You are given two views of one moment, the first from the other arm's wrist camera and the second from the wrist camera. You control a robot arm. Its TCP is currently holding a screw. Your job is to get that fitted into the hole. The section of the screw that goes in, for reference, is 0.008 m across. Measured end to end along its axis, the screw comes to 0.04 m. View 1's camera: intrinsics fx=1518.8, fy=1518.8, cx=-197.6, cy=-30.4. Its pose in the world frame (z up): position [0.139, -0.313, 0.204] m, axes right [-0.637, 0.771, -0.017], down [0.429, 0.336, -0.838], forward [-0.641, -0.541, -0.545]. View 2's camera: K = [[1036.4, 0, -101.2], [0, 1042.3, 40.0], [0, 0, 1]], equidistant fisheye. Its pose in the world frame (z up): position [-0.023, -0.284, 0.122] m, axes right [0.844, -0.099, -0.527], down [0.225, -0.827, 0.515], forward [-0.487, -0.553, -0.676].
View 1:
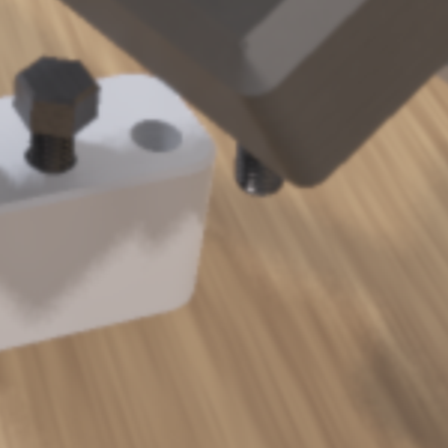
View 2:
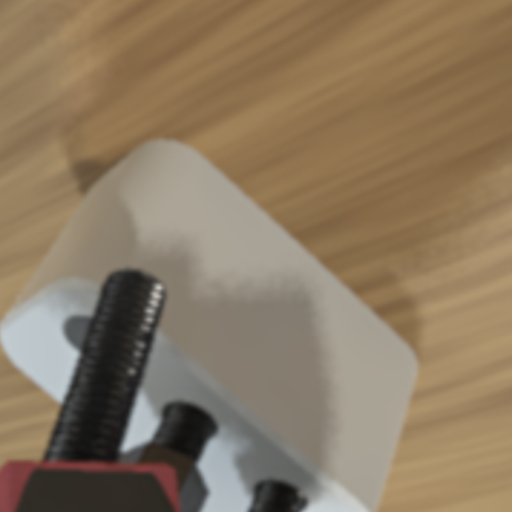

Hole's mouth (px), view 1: (156, 135)
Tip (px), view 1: (259, 179)
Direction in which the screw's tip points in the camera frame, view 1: [0.14, 0.76, 0.63]
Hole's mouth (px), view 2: (90, 337)
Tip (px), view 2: (135, 288)
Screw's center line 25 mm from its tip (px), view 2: (80, 461)
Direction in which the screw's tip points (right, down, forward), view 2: [0.37, -0.57, 0.73]
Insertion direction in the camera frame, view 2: [0.53, -0.52, 0.68]
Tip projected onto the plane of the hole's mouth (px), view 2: (159, 246)
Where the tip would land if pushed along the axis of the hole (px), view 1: (252, 216)
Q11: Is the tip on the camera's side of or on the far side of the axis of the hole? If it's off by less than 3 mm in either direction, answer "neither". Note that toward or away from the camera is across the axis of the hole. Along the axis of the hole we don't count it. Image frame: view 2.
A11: Camera's side
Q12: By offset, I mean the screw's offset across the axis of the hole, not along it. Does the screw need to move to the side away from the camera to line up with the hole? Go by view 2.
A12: Yes
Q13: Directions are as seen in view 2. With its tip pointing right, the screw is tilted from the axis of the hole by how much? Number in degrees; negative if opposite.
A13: -10
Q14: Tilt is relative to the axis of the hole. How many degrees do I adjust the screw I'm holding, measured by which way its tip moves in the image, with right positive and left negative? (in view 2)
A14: 10°
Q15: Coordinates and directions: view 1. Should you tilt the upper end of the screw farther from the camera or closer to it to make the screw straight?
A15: farther
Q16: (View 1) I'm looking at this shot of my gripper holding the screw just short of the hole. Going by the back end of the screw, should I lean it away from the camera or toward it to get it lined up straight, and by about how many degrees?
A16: Away from the camera, 9°
